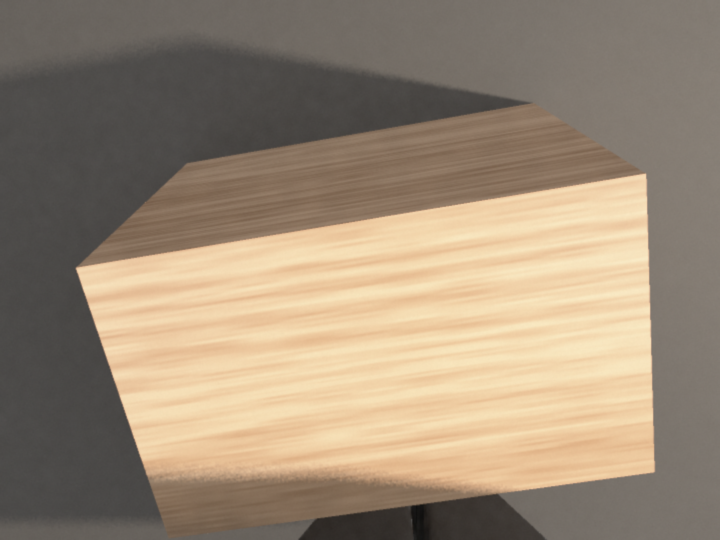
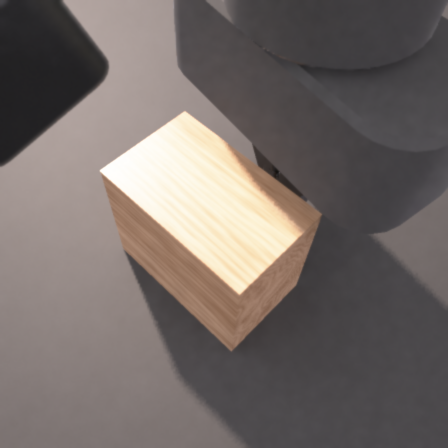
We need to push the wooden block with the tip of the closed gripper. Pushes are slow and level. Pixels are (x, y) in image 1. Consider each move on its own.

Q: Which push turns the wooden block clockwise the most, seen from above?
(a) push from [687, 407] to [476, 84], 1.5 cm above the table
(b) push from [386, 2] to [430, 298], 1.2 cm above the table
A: (b)
